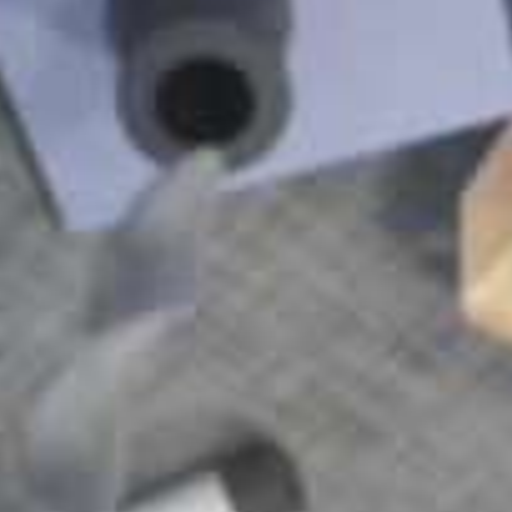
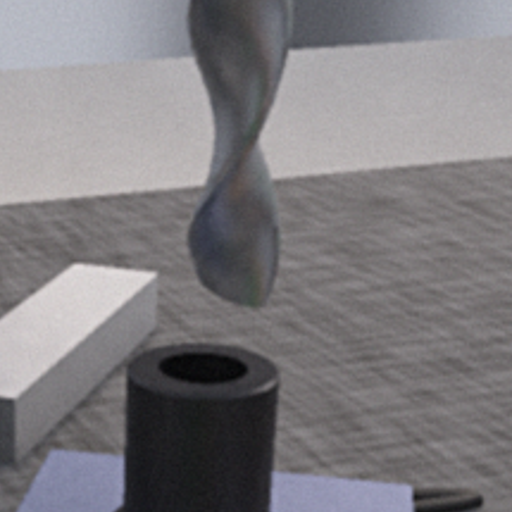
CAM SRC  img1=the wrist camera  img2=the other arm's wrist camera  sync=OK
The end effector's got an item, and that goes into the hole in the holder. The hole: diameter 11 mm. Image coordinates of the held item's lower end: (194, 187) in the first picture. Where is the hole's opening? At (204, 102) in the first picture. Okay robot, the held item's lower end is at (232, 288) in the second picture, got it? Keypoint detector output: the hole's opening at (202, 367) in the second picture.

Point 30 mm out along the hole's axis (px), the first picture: (213, 257)

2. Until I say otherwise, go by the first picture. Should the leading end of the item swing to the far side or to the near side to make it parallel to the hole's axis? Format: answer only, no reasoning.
Far side

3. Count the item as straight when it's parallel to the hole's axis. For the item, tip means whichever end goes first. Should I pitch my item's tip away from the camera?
Yes.

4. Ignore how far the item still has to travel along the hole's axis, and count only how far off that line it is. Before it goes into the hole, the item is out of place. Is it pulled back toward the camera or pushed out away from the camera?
Pushed out

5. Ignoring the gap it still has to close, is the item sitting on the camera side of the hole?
No
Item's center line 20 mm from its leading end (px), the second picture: (236, 134)
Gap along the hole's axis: 11.1 mm
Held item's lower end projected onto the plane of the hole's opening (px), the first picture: (192, 135)
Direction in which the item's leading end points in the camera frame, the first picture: [0.33, -0.65, 0.68]
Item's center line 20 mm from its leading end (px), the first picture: (134, 314)

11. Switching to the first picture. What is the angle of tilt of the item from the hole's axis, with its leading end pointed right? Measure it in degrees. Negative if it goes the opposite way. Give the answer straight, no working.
16.3

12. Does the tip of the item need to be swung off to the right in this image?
No.
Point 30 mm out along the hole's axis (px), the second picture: (214, 121)

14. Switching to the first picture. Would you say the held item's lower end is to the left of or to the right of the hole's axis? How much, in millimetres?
Left, 1.5 mm

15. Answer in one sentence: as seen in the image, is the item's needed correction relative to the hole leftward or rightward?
Its needed correction is rightward.
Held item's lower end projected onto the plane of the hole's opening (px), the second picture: (227, 376)
